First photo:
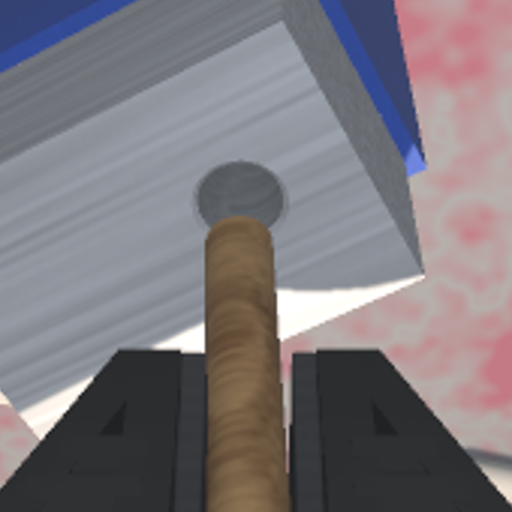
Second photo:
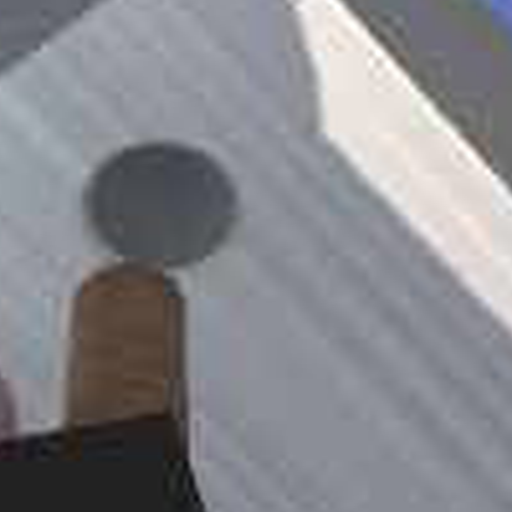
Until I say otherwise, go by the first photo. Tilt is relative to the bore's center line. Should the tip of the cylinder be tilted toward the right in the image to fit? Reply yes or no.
yes
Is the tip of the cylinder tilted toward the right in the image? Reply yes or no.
no
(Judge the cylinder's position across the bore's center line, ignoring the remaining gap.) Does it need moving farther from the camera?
Yes.
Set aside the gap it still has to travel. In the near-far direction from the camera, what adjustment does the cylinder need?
Move it farther from the camera.
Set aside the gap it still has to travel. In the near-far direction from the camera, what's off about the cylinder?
It's too near the camera.
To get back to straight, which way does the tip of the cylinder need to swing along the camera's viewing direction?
Away from the camera
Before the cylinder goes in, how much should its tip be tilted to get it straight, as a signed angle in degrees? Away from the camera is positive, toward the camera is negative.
+3°
